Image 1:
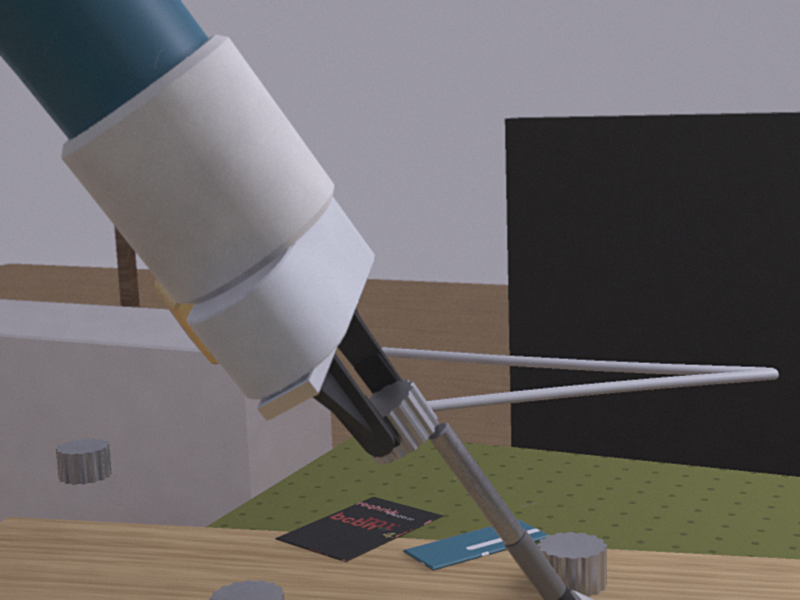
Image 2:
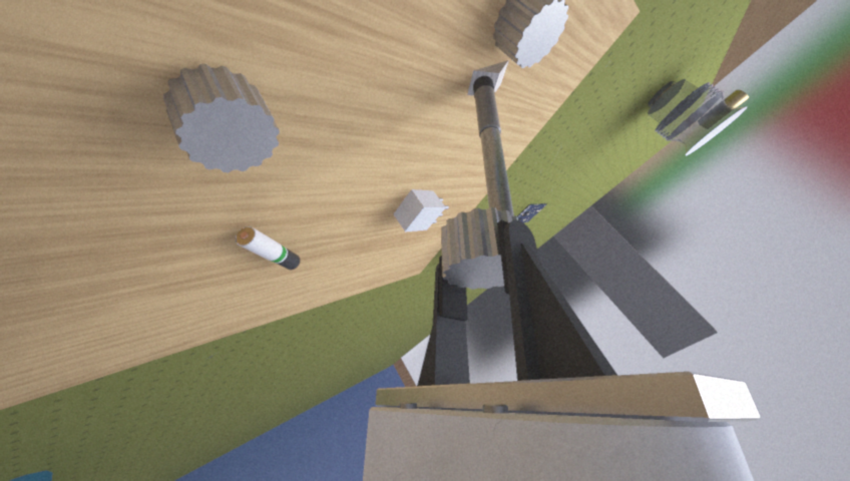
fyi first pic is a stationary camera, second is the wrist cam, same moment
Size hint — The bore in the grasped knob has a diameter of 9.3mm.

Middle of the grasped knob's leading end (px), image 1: [405, 439]
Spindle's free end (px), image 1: [437, 429]
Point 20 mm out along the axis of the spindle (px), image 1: [407, 387]
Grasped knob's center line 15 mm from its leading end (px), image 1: [383, 407]
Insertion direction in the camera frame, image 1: [0.55, 0.79, 0.28]
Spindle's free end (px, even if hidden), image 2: [504, 233]
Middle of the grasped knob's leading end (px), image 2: [479, 230]
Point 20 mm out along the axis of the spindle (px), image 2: [511, 283]
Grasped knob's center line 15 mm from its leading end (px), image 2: [484, 269]
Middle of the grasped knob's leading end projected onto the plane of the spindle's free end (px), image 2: [479, 224]
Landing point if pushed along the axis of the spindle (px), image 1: [409, 444]
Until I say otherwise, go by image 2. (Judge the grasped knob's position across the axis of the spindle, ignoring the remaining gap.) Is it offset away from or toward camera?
Toward
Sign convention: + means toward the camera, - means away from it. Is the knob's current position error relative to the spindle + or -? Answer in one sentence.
The error is +.
